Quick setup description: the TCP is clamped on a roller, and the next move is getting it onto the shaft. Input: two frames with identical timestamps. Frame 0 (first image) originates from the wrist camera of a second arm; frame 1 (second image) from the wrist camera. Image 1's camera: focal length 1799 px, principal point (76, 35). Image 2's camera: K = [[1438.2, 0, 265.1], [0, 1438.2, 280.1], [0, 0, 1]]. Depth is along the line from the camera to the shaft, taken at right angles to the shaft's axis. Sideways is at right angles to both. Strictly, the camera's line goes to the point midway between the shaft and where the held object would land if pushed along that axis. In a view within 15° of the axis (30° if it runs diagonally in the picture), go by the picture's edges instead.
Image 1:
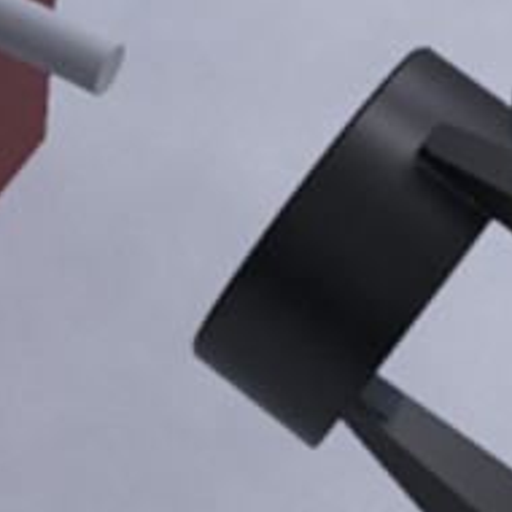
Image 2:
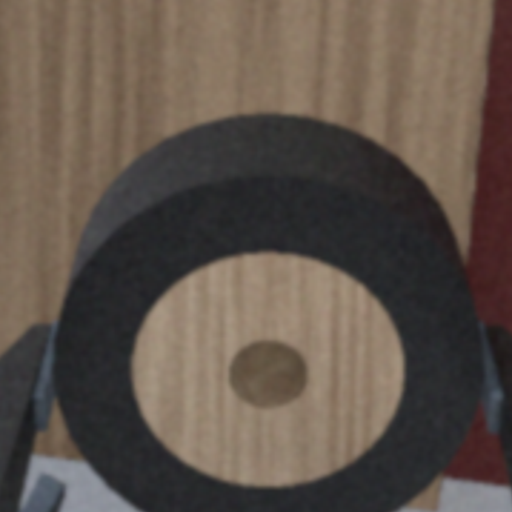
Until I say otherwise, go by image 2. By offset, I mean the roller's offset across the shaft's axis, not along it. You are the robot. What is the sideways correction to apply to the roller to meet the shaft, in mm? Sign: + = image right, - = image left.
-6.7 mm
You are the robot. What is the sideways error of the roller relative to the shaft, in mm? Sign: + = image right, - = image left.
+6.7 mm
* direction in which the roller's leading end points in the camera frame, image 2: [0.00, -0.46, 0.89]
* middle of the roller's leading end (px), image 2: (268, 294)
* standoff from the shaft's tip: 26.0 mm
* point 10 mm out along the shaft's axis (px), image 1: (184, 106)
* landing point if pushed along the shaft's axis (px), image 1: (115, 103)
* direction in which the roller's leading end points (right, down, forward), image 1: [-0.78, -0.59, 0.22]
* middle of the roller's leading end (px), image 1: (306, 197)
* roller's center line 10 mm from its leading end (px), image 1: (375, 249)
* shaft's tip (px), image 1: (110, 70)
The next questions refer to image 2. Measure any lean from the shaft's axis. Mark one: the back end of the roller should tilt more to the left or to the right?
left
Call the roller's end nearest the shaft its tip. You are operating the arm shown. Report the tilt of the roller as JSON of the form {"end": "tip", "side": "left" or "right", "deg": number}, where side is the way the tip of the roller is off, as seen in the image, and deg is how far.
{"end": "tip", "side": "left", "deg": 12}
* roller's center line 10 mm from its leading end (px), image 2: (268, 336)
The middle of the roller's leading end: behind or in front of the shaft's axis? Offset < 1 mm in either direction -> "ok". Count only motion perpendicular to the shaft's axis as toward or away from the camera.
in front
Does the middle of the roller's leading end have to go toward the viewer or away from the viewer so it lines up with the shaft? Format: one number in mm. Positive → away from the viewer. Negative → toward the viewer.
5.9
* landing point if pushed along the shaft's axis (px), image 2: (305, 223)
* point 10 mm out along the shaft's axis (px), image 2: (225, 259)
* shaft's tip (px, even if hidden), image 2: (241, 233)
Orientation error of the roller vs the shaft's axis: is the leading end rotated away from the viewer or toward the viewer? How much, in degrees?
0°
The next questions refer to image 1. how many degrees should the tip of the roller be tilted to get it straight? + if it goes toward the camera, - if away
-5°
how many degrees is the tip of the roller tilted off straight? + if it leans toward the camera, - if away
+5°
